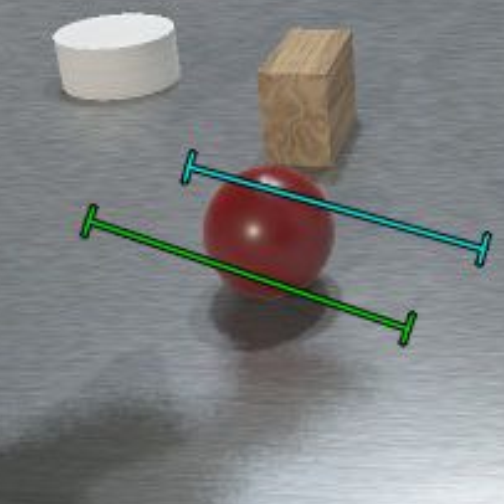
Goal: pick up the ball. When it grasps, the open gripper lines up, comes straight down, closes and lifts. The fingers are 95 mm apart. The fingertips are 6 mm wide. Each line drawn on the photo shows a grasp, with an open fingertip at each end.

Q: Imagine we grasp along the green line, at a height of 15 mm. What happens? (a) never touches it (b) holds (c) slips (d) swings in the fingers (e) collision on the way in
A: c
